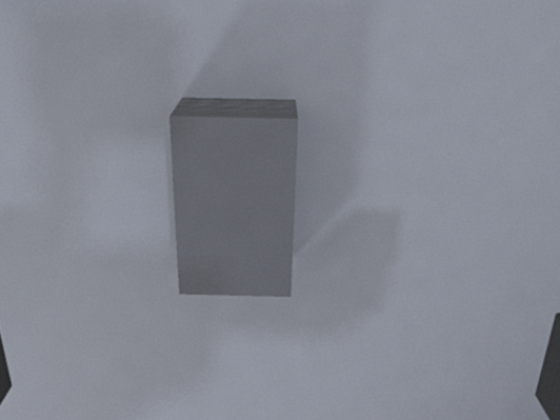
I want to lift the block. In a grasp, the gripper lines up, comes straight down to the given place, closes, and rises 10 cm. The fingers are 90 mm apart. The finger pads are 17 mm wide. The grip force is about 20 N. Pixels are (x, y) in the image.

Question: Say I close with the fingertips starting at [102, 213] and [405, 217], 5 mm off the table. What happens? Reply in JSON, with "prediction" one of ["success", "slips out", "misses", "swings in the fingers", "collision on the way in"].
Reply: {"prediction": "success"}
